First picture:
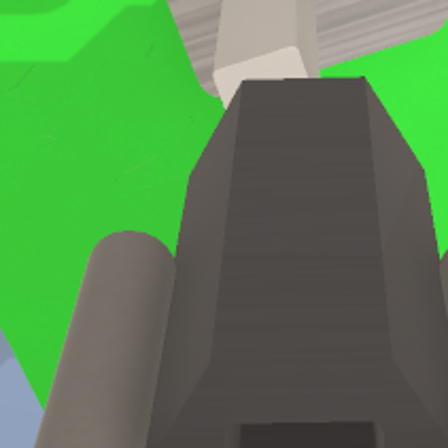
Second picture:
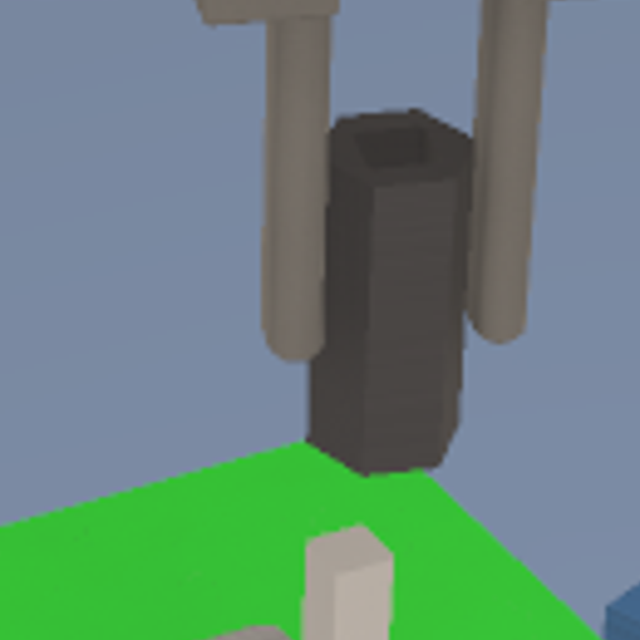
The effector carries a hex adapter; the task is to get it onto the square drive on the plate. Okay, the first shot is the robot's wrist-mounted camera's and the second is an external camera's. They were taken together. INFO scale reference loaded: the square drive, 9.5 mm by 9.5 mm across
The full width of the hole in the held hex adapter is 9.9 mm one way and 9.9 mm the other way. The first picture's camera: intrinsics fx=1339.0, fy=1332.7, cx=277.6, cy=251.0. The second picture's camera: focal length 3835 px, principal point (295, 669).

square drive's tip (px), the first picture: (268, 98)
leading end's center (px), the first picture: (306, 171)
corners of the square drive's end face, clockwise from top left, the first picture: (210, 71), (296, 44), (324, 124), (240, 149)
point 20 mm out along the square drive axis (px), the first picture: (265, 178)
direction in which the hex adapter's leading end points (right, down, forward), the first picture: [0.02, -0.49, 0.87]
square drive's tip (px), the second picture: (350, 549)
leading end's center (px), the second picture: (383, 435)
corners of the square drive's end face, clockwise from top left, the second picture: (304, 541), (361, 524), (396, 557), (338, 575)
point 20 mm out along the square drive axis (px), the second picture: (357, 431)
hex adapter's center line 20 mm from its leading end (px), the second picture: (388, 313)
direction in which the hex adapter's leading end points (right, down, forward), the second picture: [-0.02, 0.79, 0.61]
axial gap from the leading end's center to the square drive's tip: 18.8 mm
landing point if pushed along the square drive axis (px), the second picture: (376, 546)
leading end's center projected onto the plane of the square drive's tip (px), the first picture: (303, 97)
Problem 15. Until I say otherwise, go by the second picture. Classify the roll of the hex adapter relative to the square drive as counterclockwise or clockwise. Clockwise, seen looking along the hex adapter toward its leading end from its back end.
clockwise
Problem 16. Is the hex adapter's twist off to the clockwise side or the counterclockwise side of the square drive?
clockwise
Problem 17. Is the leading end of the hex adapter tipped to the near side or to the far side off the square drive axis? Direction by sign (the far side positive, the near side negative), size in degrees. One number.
1
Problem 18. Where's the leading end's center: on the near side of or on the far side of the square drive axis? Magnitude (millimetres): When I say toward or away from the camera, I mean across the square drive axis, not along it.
far side, 1.0 mm
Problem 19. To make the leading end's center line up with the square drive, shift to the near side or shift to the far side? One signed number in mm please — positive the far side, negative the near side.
-1.0
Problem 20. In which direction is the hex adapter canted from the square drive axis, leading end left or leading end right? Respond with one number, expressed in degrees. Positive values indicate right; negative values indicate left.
1
